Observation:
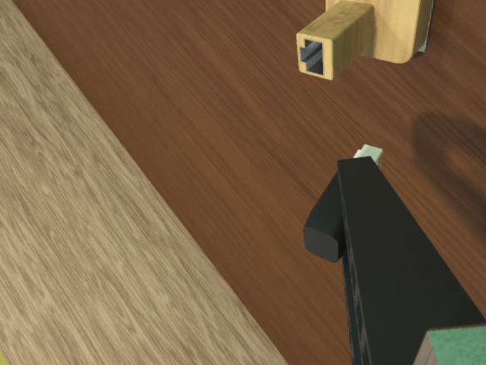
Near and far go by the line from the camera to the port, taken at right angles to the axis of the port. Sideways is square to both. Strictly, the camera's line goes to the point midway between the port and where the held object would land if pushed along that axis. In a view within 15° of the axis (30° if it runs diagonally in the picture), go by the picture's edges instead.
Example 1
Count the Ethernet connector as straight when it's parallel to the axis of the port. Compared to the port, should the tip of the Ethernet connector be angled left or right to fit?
Right.

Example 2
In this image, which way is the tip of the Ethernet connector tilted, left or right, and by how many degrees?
Left, 6 degrees

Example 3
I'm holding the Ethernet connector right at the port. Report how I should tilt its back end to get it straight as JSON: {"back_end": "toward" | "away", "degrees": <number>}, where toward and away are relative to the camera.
{"back_end": "away", "degrees": 3}

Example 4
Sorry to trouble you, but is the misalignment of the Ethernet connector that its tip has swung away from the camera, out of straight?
Yes

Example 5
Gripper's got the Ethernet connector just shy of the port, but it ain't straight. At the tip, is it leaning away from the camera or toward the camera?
Away

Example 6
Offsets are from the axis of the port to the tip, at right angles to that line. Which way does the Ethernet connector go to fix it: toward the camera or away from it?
Toward the camera, 13.5 mm.

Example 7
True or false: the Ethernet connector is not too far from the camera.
False

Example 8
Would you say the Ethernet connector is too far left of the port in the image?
No

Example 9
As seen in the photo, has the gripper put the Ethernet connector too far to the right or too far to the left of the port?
It has put it too far to the right.
